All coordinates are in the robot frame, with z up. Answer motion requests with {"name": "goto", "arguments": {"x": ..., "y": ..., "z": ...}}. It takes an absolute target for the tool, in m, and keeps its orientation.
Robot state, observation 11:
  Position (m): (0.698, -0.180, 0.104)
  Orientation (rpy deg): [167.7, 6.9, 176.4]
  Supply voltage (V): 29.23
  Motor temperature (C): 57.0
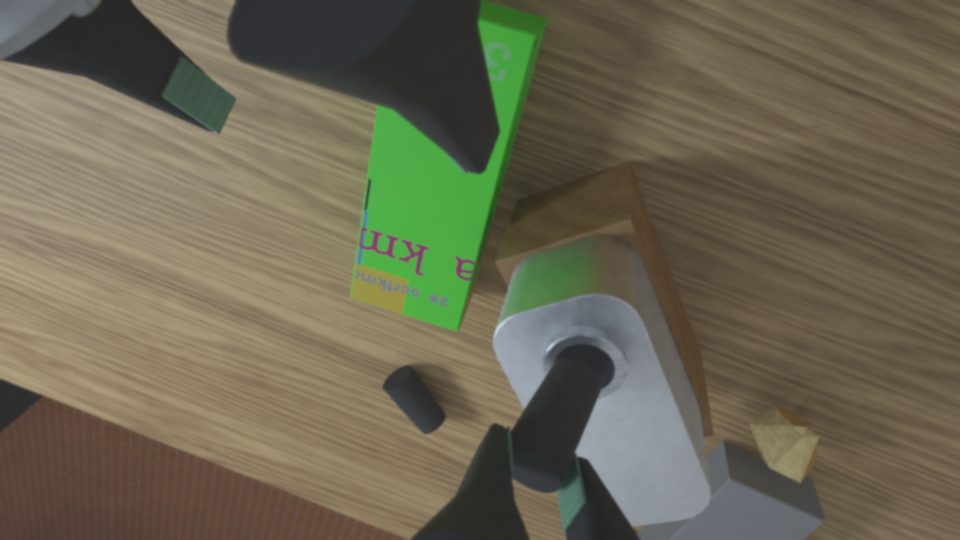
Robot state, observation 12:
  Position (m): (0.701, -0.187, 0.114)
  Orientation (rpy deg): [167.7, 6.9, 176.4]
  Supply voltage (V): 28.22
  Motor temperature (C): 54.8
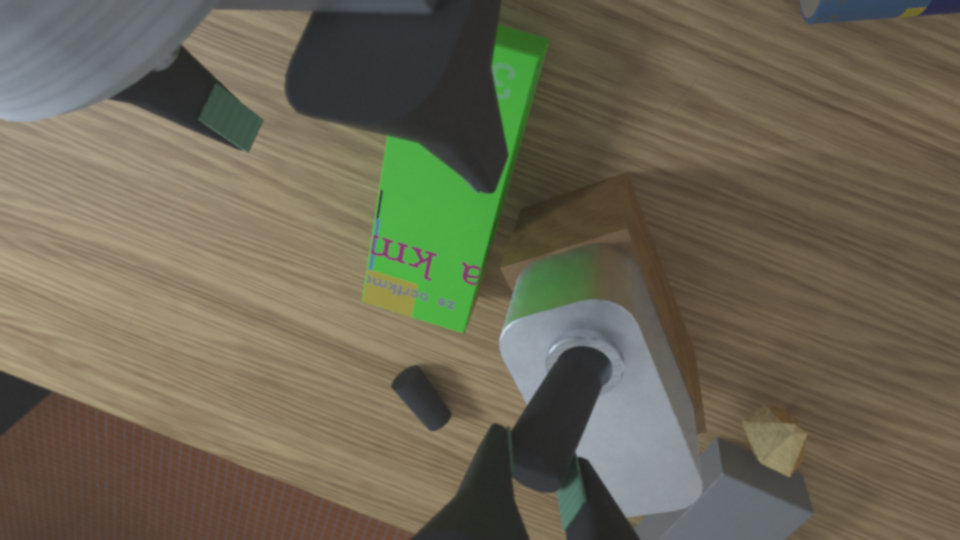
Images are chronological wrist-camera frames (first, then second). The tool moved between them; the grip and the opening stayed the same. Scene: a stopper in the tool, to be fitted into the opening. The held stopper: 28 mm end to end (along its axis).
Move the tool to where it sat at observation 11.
{"name": "goto", "arguments": {"x": 0.698, "y": -0.180, "z": 0.104}}
